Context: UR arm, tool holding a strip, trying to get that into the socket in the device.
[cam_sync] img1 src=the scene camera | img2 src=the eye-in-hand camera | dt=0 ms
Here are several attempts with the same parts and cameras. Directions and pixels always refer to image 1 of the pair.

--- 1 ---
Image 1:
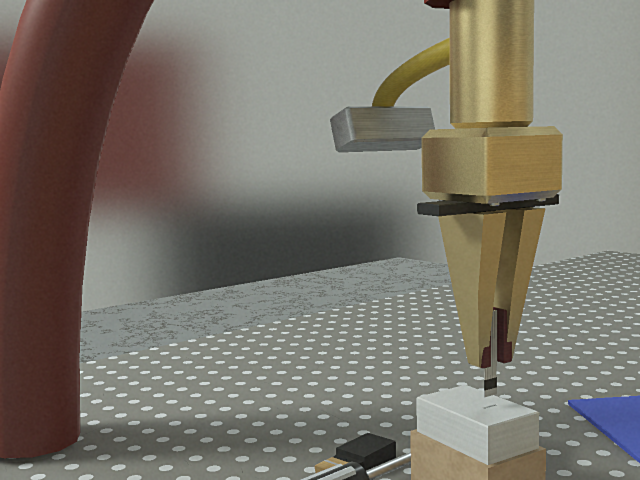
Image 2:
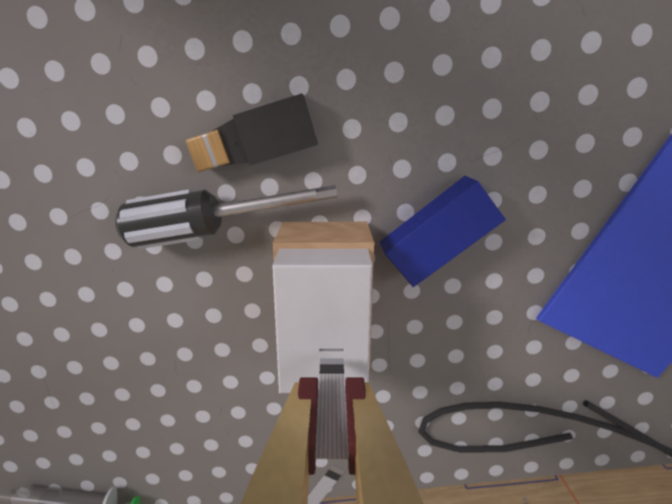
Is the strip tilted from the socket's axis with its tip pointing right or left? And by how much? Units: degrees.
0°
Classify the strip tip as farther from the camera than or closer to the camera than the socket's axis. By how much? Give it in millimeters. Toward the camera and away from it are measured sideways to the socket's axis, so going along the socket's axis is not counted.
0 mm
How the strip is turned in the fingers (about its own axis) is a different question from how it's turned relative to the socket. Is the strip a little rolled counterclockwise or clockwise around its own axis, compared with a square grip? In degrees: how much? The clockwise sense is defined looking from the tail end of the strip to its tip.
0°
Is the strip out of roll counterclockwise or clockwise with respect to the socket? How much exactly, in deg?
0°
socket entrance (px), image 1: [490, 406]
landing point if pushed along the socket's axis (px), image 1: [490, 406]
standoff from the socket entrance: 6 mm

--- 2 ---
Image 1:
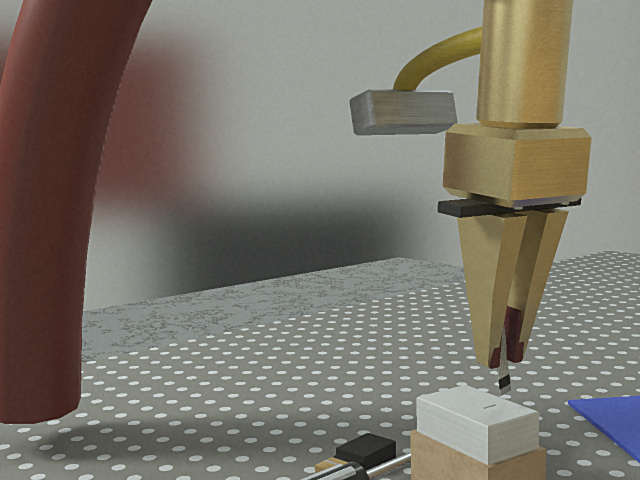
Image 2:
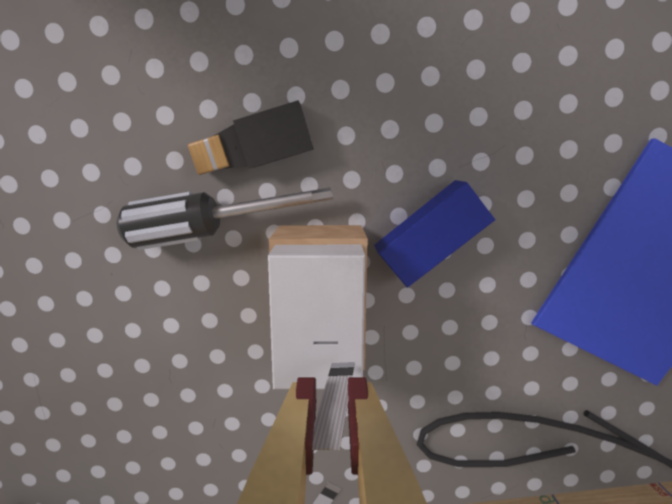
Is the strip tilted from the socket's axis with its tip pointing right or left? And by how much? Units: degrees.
right, 6°
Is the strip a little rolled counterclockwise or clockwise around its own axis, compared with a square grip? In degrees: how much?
counterclockwise, 8°
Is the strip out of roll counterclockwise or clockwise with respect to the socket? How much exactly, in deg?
counterclockwise, 8°
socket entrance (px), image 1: [490, 406]
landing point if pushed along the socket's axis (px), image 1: [505, 406]
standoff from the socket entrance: 8 mm

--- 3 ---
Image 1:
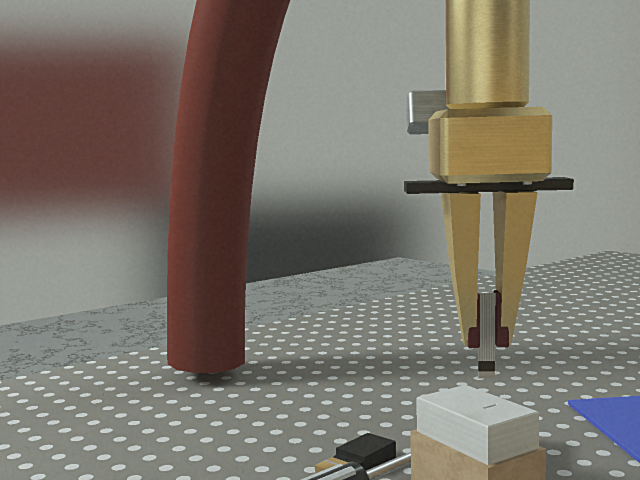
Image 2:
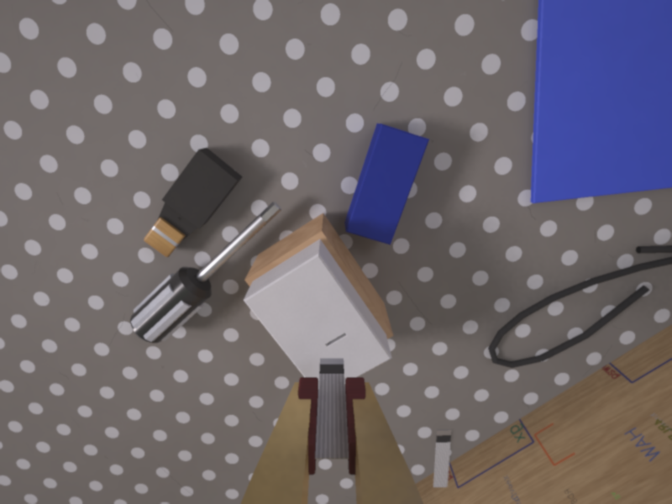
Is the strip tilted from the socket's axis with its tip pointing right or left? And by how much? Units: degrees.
0°
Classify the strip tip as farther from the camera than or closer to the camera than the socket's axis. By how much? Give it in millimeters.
farther, 1 mm
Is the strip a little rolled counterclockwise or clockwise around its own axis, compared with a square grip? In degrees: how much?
0°
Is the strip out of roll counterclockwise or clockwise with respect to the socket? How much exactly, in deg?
clockwise, 33°
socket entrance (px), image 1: [490, 406]
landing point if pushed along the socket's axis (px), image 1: [486, 405]
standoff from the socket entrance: 16 mm

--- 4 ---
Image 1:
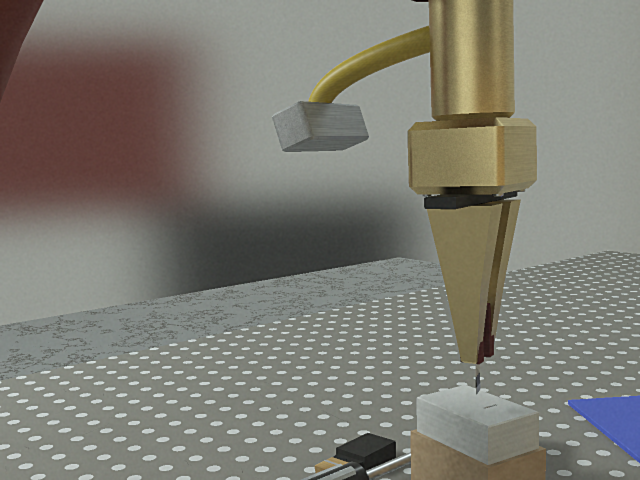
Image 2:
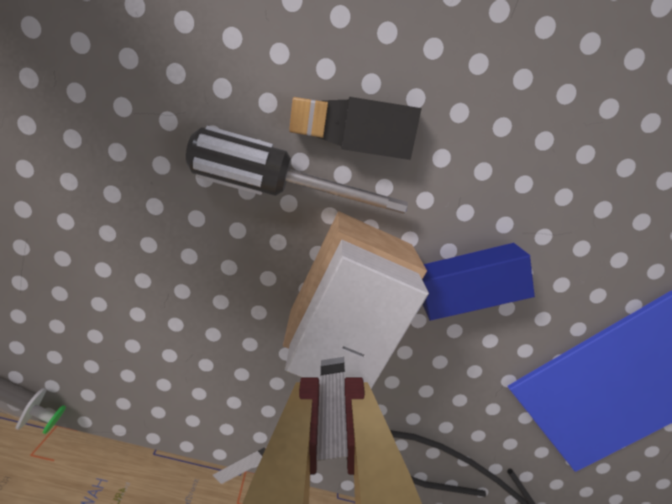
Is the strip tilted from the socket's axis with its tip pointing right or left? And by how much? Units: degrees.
right, 1°
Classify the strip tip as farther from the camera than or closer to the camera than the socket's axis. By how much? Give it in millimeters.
closer, 7 mm
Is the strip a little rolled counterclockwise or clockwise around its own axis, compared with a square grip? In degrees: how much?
counterclockwise, 10°
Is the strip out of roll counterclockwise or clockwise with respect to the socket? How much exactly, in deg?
counterclockwise, 35°
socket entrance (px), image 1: [490, 406]
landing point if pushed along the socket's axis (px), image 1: [478, 409]
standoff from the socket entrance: 10 mm

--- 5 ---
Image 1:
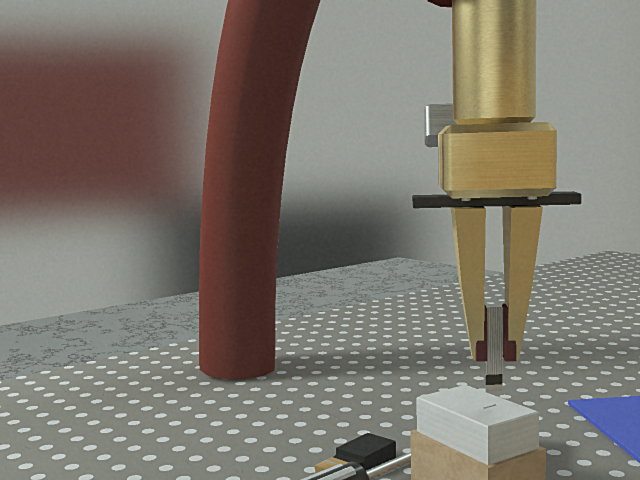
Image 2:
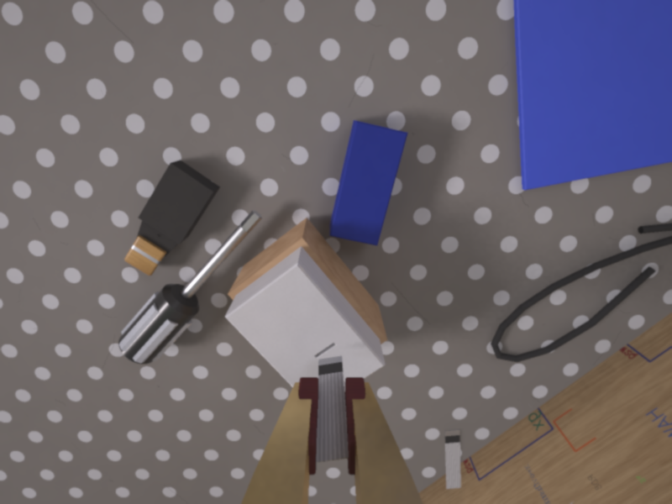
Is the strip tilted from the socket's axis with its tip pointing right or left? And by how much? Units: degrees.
left, 1°
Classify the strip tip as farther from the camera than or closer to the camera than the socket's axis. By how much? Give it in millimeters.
farther, 2 mm
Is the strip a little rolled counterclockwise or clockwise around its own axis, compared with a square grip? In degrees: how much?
counterclockwise, 10°
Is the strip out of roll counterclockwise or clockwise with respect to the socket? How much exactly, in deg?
clockwise, 28°
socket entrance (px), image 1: [490, 406]
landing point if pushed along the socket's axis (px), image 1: [493, 405]
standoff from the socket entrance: 8 mm

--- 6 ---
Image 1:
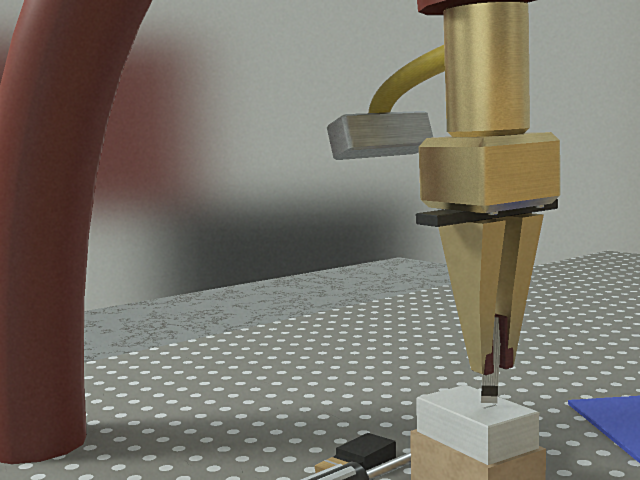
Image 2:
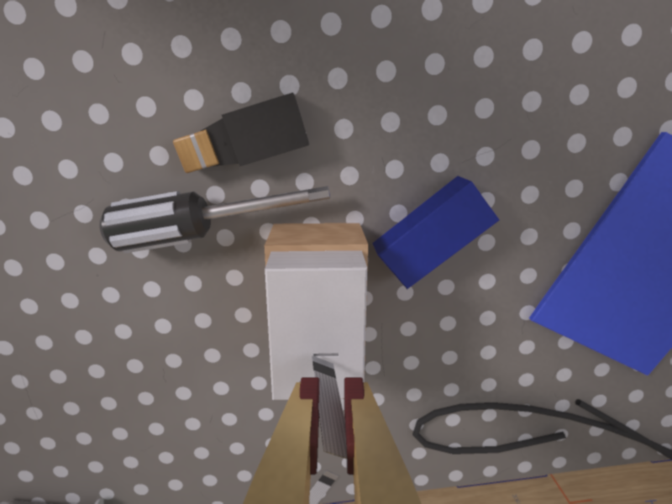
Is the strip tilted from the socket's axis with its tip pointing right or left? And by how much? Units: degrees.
left, 3°
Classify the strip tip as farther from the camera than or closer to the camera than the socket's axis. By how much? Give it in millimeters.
closer, 2 mm
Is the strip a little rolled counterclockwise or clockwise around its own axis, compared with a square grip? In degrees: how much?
clockwise, 27°
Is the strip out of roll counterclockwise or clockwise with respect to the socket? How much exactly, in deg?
clockwise, 27°
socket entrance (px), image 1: [490, 406]
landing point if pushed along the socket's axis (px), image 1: [489, 407]
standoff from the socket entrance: 2 mm
